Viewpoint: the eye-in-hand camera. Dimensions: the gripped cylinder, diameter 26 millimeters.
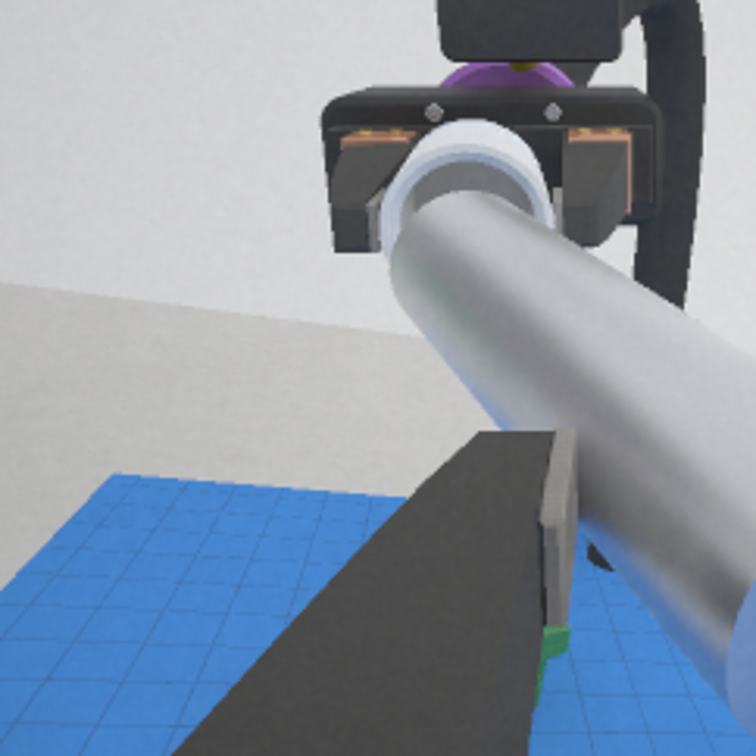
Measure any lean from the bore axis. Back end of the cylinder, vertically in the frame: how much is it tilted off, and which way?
4°, down

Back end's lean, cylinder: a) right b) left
a

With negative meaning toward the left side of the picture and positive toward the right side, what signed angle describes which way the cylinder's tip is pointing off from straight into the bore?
-20°
